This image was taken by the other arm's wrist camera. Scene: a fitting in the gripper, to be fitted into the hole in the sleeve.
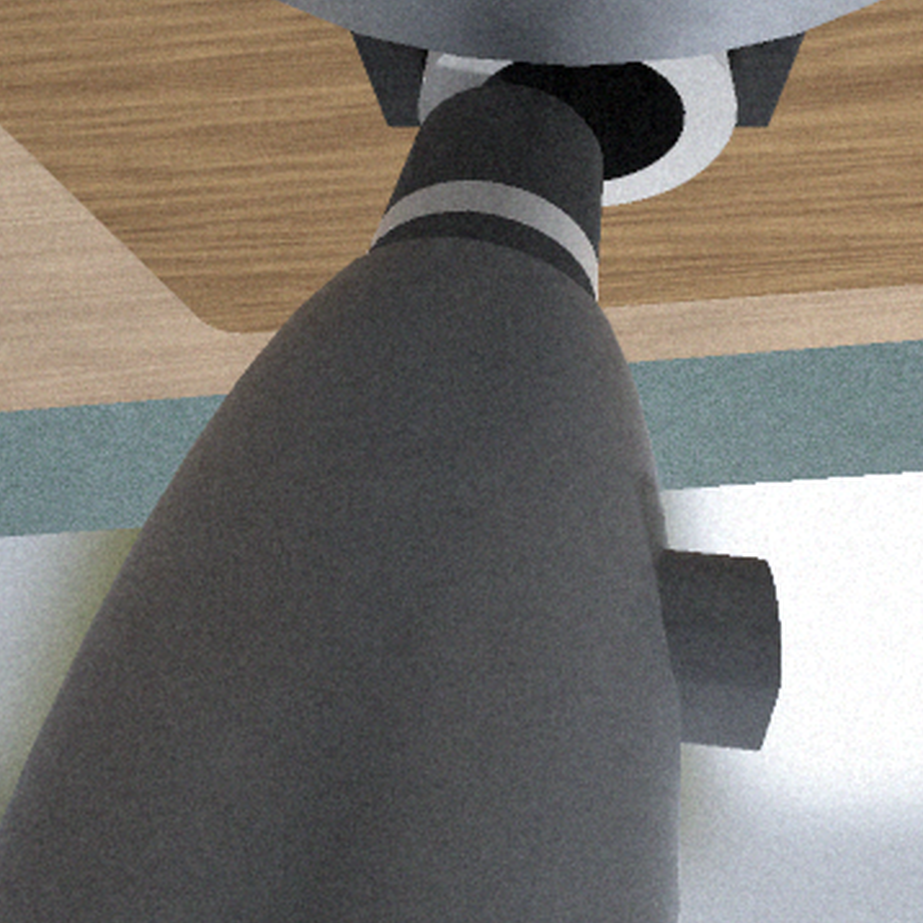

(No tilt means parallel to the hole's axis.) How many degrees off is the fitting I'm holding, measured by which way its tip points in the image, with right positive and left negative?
5°

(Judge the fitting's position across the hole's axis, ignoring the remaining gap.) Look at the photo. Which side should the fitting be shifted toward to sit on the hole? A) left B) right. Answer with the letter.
B

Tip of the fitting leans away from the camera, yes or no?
Yes

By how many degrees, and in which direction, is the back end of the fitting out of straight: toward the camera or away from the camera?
15°, toward the camera

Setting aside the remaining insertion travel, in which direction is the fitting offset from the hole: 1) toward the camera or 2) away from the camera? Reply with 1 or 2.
2

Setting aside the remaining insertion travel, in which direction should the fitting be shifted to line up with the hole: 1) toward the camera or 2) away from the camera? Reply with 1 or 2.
1
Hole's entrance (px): (577, 122)
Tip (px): (509, 158)
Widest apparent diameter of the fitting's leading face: 179 px
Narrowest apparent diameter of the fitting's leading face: 138 px
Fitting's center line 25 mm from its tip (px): (464, 354)
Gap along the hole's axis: 3 mm
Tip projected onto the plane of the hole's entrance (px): (511, 137)
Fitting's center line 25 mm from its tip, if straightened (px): (491, 396)
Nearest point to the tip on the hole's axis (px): (577, 144)
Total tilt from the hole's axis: 16 degrees
